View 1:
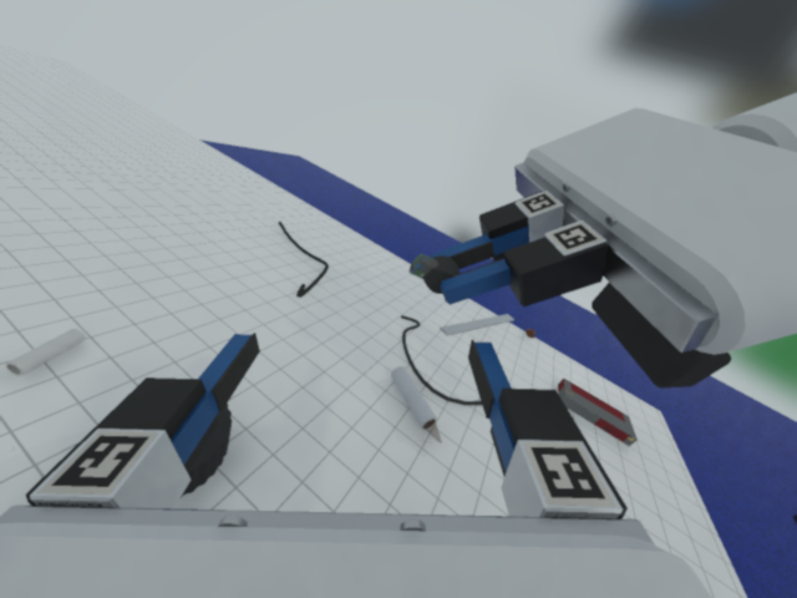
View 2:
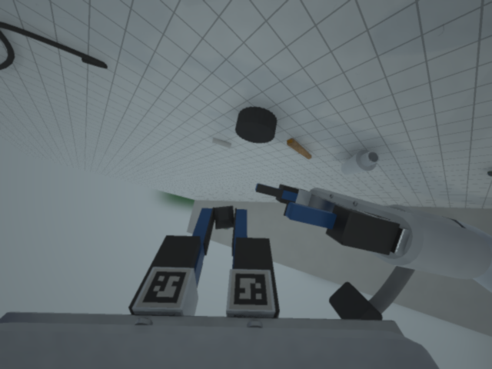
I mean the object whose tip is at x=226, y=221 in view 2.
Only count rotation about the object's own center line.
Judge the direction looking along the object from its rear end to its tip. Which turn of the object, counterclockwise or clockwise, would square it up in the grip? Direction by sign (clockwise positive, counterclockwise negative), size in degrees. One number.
8.3
